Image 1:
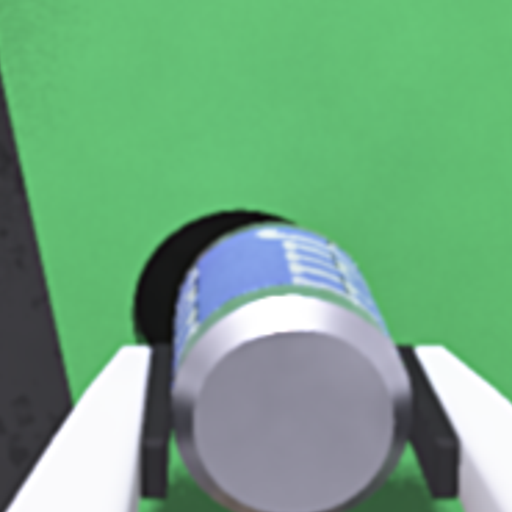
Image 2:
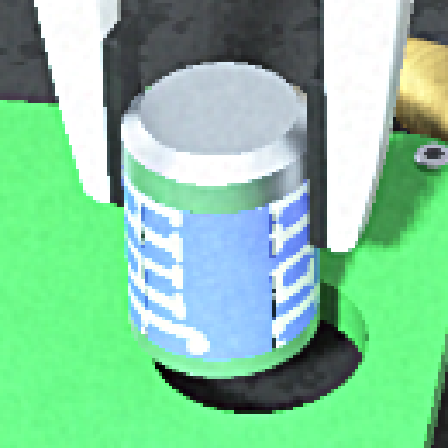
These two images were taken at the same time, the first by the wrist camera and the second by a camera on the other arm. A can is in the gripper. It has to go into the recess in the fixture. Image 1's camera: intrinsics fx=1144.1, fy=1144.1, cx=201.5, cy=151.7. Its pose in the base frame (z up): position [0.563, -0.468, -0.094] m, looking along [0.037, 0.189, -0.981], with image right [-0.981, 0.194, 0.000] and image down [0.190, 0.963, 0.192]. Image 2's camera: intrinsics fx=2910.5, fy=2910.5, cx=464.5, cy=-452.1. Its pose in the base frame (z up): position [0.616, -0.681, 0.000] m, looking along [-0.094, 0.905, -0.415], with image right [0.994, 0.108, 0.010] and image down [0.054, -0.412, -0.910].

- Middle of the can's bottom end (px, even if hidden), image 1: [272, 310]
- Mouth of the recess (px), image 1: [239, 314]
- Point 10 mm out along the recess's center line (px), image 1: [243, 346]
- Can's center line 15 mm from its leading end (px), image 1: [281, 360]
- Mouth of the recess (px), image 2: [259, 339]
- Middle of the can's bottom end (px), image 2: [225, 327]
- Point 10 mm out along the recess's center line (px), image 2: [257, 267]
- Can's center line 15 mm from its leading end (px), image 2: [222, 218]
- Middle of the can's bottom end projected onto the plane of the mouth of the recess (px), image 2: [226, 338]
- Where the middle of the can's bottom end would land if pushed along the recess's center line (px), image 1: [271, 306]

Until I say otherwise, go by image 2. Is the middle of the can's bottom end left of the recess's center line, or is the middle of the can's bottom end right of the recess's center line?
Left
